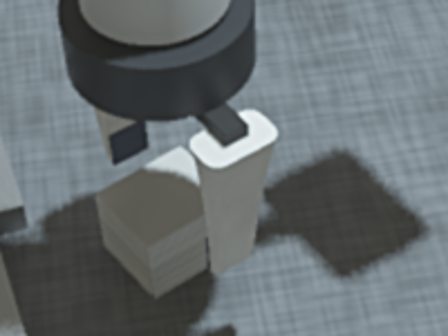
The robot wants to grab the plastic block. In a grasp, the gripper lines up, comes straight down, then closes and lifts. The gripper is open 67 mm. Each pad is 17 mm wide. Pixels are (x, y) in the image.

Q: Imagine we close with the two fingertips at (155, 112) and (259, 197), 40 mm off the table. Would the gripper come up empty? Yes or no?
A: Yes
